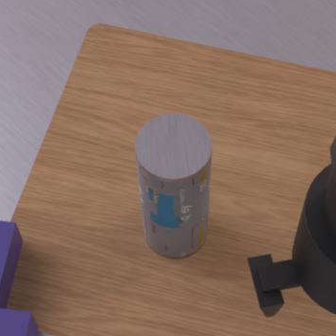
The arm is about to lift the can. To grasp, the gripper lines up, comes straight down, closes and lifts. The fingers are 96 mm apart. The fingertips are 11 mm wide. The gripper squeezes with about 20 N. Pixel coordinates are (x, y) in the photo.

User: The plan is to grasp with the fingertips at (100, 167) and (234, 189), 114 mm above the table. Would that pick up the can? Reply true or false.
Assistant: true
